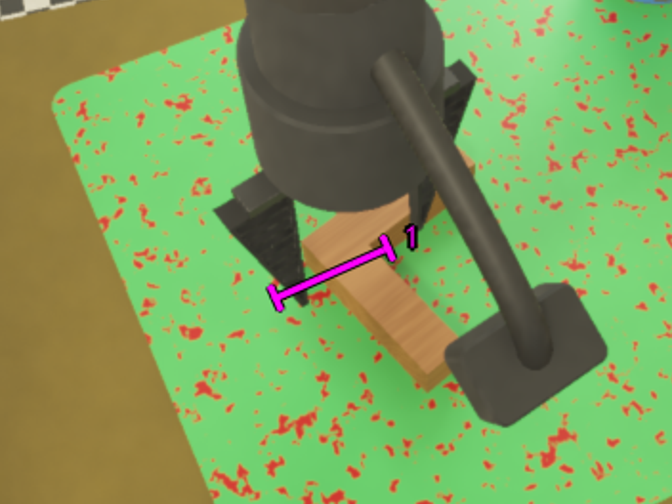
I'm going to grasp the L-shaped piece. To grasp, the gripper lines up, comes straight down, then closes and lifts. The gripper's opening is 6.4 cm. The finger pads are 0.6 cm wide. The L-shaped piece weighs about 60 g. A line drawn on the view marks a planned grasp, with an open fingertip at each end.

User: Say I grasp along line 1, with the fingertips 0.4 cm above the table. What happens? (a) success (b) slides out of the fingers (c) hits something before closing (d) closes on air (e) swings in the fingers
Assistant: c
